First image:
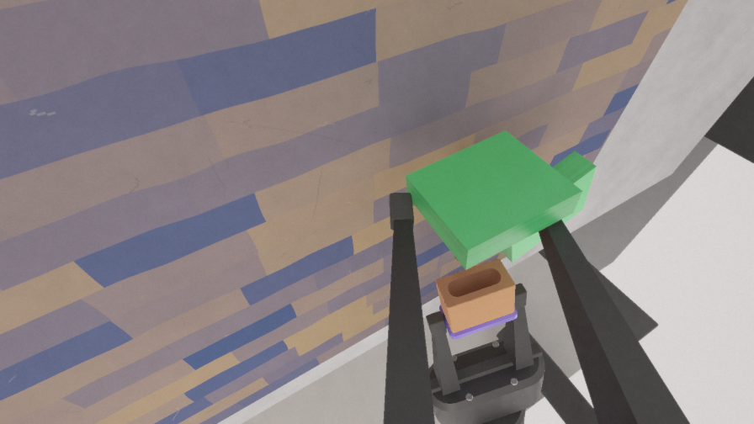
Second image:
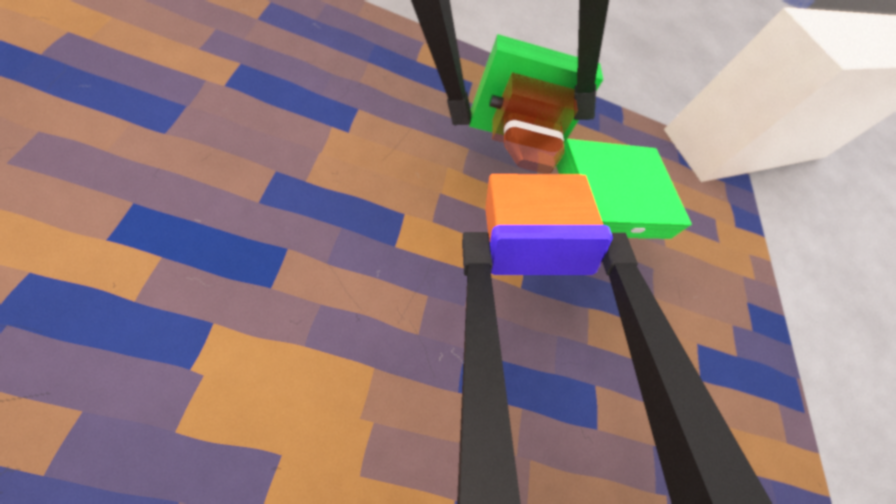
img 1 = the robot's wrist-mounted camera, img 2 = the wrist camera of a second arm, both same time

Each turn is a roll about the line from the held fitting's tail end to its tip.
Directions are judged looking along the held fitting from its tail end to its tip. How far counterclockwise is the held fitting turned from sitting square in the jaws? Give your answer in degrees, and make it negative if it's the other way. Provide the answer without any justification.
26
